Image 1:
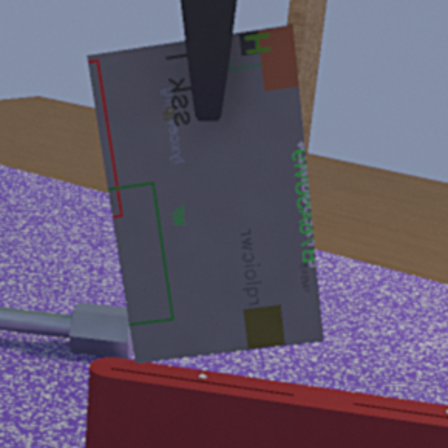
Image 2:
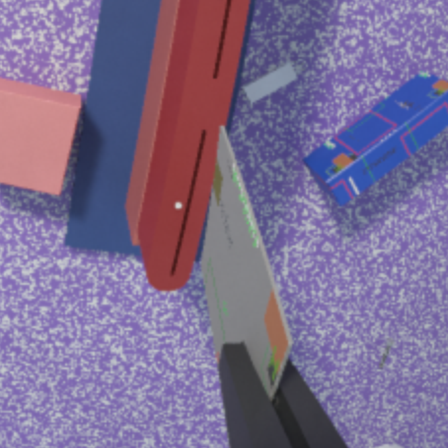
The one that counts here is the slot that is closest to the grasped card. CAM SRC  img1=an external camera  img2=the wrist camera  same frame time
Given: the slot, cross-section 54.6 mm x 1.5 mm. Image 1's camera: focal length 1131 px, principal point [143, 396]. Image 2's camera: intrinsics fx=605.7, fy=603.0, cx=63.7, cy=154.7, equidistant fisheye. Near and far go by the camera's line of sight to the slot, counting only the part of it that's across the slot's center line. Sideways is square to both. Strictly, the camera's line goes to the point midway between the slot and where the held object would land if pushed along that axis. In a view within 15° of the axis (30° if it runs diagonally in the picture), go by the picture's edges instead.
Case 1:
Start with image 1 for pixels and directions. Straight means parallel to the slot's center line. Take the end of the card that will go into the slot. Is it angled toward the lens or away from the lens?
Toward the lens
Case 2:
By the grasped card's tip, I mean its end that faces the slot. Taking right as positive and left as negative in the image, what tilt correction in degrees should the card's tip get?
-12.7°
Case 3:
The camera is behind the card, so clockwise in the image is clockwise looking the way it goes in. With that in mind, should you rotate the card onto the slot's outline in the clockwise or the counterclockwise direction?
Rotate it in the clockwise direction.
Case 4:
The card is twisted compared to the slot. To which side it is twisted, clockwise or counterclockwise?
Counterclockwise
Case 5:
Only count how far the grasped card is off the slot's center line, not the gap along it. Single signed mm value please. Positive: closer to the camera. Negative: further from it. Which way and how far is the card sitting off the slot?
5
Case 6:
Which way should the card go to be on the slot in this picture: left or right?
left
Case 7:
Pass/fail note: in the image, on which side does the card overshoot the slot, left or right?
Right
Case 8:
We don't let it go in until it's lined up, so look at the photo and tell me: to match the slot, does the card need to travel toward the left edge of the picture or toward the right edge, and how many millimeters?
Toward the left edge, 7 mm
